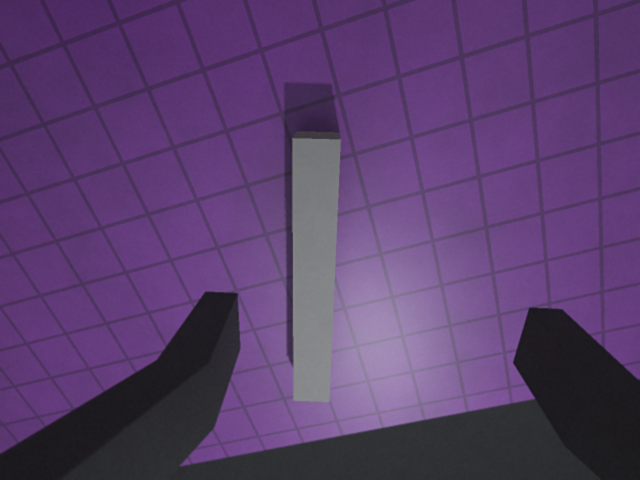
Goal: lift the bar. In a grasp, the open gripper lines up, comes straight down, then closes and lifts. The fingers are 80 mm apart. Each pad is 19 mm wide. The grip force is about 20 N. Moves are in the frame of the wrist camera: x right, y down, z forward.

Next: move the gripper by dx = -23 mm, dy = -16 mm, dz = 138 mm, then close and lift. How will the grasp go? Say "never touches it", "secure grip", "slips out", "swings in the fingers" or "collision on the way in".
secure grip

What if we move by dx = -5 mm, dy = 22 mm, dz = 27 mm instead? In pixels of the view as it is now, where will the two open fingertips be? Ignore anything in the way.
[241, 368] and [467, 379]

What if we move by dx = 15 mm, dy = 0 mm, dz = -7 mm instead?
[290, 327] and [590, 342]
